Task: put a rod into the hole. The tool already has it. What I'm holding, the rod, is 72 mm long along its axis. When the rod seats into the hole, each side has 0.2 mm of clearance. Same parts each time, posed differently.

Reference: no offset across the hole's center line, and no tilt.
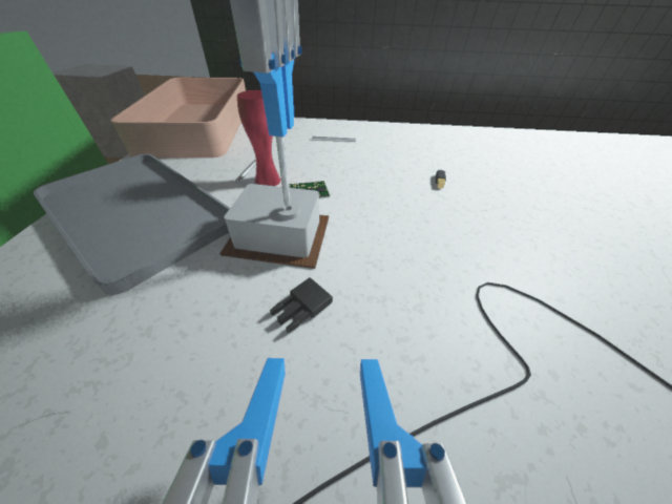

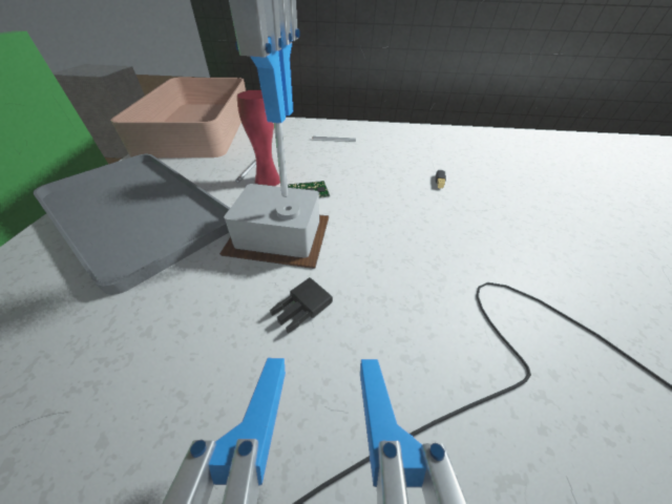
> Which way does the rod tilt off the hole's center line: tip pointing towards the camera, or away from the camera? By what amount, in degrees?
towards, 2 deg
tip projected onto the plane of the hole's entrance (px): (286, 205)

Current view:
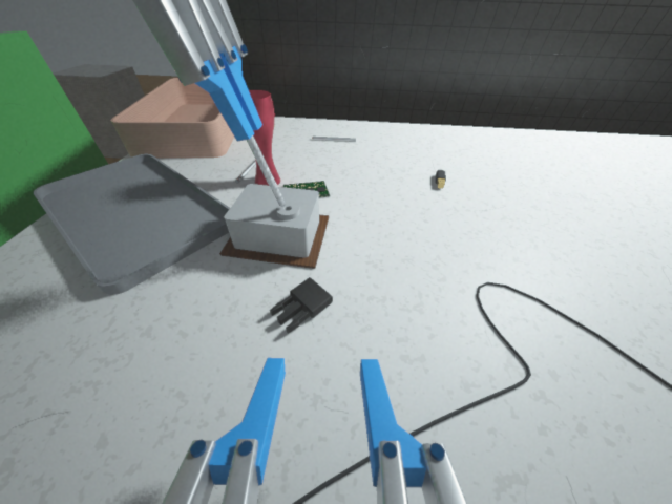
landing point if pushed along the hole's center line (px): (283, 208)

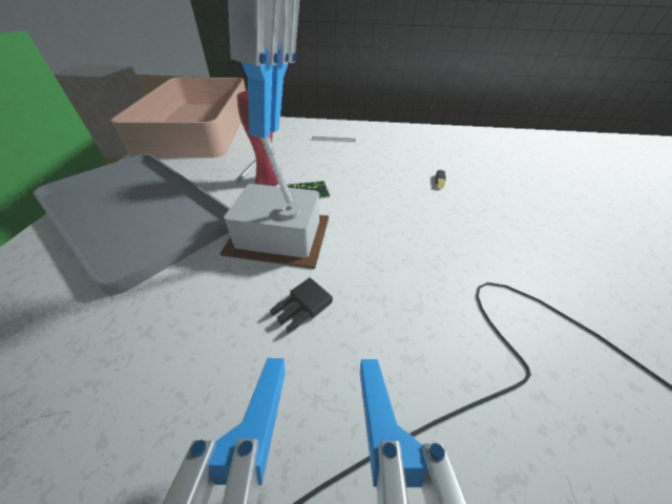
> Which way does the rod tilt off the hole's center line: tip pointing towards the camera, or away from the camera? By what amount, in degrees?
away, 5 deg
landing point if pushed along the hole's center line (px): (290, 208)

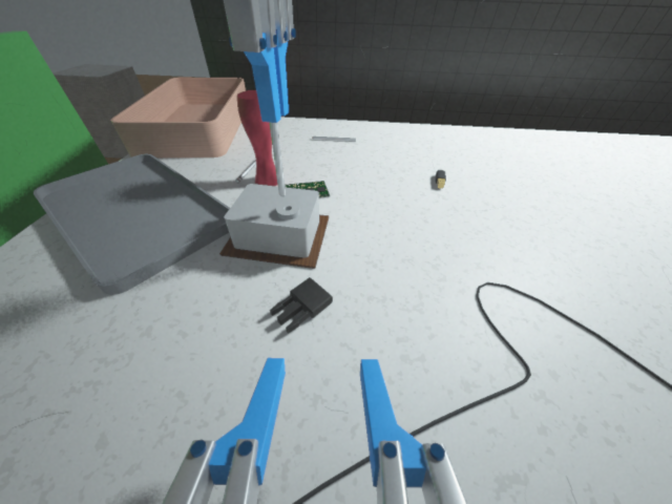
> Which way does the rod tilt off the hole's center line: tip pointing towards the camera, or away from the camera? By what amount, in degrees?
0 deg
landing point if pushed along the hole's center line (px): (284, 206)

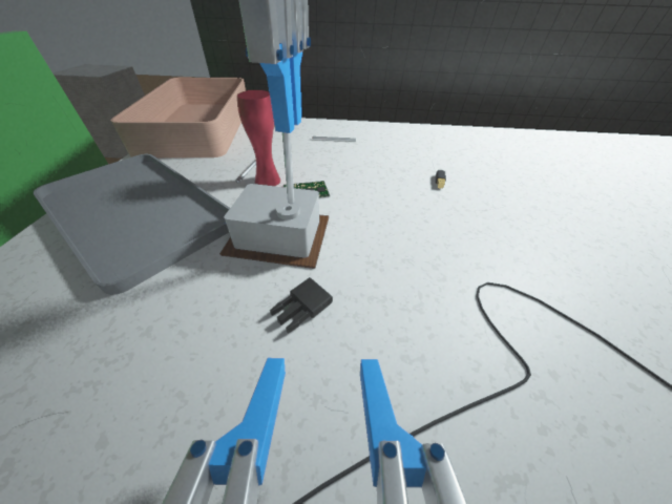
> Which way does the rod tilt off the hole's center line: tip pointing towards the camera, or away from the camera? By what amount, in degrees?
away, 2 deg
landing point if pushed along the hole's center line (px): (291, 210)

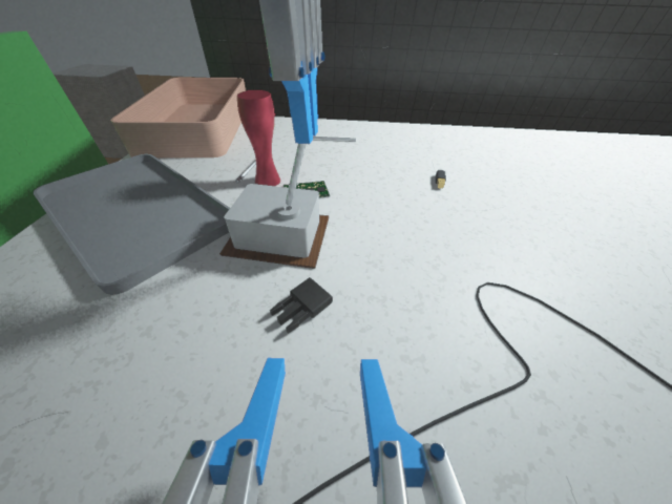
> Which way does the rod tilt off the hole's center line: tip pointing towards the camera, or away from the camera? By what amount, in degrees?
away, 8 deg
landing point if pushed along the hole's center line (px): (288, 207)

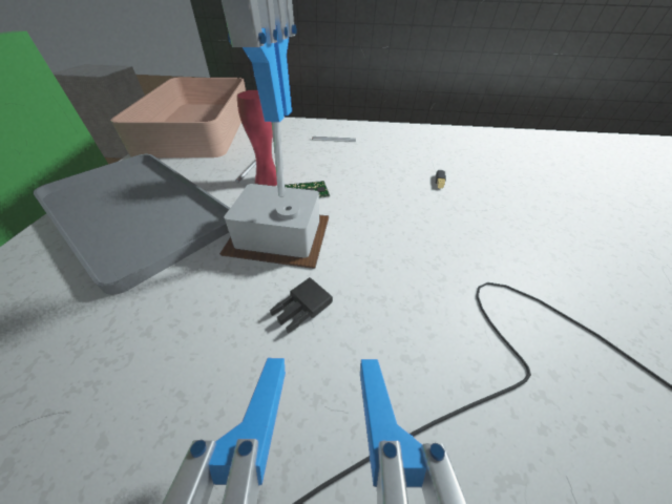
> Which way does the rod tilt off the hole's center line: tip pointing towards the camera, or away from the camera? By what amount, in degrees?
away, 2 deg
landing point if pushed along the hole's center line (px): (283, 209)
